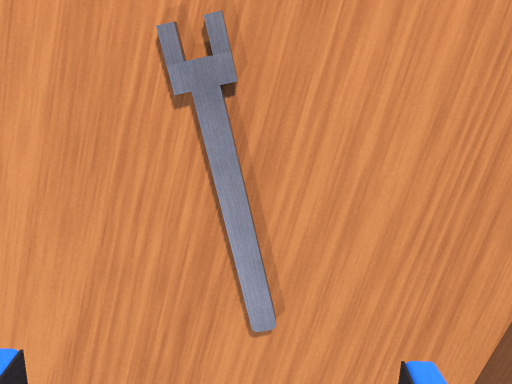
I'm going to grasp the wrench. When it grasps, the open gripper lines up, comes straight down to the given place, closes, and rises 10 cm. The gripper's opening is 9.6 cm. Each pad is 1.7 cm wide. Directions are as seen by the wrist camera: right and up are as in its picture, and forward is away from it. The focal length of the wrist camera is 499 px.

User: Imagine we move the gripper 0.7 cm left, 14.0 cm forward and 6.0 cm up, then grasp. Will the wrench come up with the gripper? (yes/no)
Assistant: yes

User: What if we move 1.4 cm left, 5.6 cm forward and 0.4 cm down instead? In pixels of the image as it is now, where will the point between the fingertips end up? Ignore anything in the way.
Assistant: (187, 335)

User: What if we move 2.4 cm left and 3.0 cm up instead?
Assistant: (119, 267)

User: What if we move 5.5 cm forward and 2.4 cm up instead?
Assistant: (225, 261)
